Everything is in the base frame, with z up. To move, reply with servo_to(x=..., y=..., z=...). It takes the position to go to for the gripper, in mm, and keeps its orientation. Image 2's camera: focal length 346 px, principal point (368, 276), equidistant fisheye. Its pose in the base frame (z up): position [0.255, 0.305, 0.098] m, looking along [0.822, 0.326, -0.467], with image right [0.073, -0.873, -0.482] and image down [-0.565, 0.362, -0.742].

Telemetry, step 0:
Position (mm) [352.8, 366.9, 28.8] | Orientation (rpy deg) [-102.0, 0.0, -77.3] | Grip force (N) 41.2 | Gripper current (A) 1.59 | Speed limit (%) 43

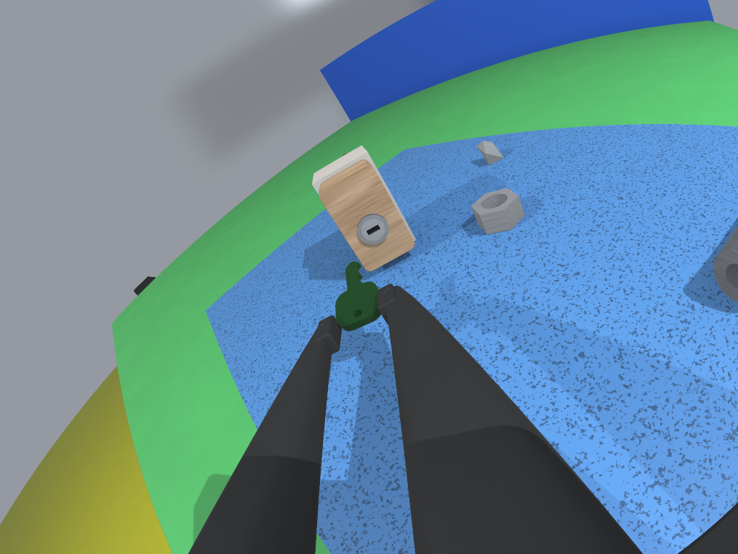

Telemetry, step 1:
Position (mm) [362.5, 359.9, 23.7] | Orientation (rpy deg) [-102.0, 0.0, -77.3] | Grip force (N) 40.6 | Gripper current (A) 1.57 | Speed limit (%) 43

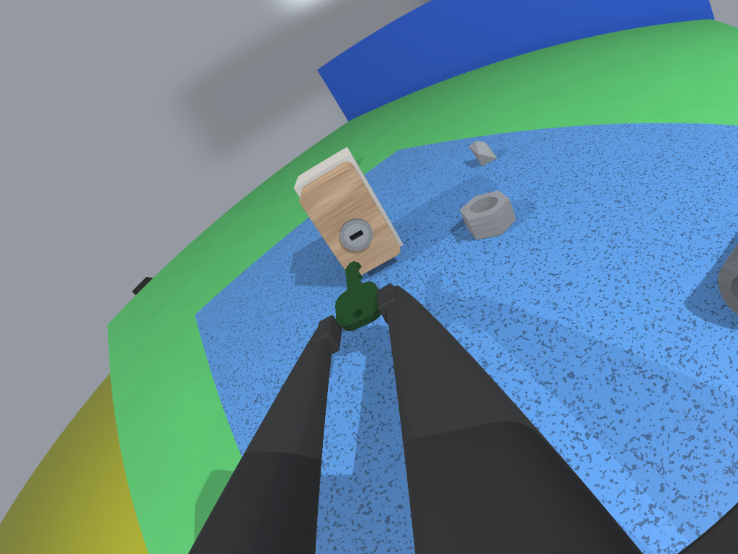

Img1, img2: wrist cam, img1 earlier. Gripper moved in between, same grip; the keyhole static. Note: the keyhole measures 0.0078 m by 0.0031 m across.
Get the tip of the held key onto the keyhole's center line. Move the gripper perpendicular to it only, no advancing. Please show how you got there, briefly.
Now at [362.5, 359.9, 23.7]
Move by [1.2, -5.1, 1.0]
x: 362.5 + 1.2 = 363.7
y: 359.9 - 5.1 = 354.8
z: 23.7 + 1.0 = 24.7
Final answer: servo_to(x=363.7, y=354.8, z=24.7)
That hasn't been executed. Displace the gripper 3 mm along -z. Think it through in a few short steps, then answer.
Now at [362.5, 359.9, 23.7]
Move by [0.0, 0.0, -3.0]
x: 362.5 + 0.0 = 362.5
y: 359.9 + 0.0 = 359.9
z: 23.7 - 3.0 = 20.7
Final answer: servo_to(x=362.5, y=359.9, z=20.7)
